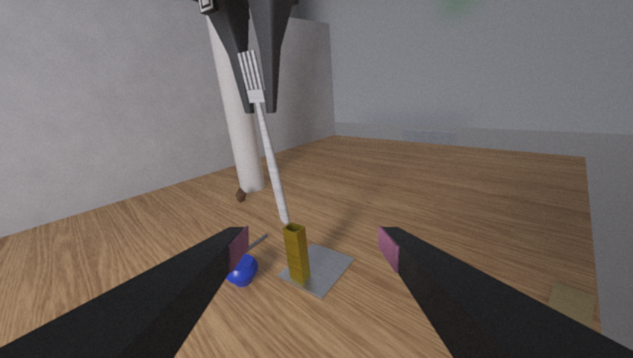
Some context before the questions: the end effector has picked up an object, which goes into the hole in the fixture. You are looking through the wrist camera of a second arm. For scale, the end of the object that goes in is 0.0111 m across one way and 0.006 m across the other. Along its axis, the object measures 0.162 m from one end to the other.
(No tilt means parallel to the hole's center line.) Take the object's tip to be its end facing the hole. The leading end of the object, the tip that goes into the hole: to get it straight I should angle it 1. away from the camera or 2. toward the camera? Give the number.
2
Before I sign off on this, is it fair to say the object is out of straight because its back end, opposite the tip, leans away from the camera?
No
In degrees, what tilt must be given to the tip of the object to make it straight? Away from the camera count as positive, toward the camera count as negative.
-4°
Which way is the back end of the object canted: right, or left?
It's canted left.
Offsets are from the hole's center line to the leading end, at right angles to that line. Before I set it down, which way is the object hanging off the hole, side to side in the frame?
Left
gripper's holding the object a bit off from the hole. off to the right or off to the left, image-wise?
to the left
